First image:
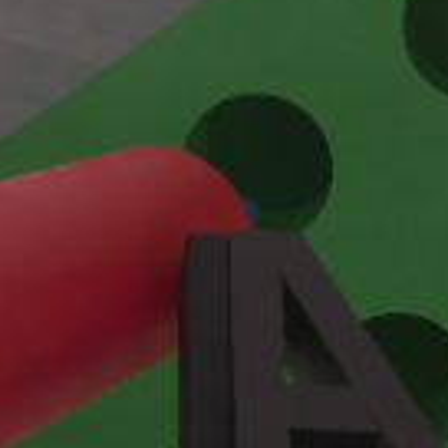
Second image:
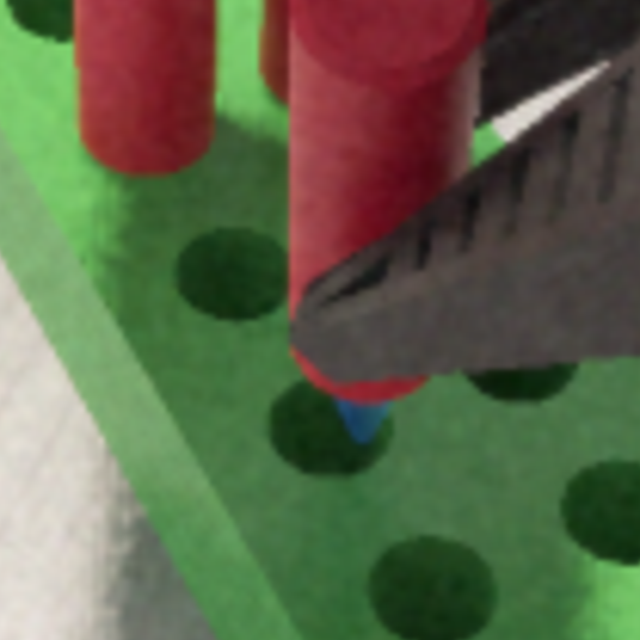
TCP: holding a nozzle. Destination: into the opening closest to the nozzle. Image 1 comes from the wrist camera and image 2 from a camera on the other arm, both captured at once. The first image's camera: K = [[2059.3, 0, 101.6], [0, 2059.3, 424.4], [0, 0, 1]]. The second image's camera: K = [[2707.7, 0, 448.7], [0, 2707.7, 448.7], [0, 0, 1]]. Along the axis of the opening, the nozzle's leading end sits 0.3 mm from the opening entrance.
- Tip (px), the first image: (245, 211)
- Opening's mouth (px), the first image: (255, 170)
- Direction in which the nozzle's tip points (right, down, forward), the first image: [0.35, -0.21, 0.91]
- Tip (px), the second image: (362, 433)
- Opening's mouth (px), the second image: (330, 426)
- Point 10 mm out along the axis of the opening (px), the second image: (336, 352)
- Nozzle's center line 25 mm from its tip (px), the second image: (371, 293)
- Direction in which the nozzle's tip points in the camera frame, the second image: [-0.05, 0.41, 0.91]
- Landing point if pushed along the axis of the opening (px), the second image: (362, 436)
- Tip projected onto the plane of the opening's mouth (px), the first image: (246, 210)
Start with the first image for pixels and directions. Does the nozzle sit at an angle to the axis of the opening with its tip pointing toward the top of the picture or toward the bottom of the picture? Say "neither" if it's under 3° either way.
neither
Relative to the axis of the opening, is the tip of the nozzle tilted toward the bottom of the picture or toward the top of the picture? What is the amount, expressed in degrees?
Down, 0.8°
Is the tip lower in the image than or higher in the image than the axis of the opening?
Lower
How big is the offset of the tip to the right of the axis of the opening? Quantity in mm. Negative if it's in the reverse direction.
-1
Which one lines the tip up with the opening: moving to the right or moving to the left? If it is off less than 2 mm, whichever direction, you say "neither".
neither
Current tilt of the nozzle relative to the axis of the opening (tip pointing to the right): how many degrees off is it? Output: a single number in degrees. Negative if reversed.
11.6
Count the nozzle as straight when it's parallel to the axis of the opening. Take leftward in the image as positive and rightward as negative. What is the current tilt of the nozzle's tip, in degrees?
-11.6°
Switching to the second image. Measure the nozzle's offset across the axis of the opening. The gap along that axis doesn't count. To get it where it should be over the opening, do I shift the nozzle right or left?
left
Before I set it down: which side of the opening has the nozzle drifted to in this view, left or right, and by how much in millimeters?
Right, 3 millimeters
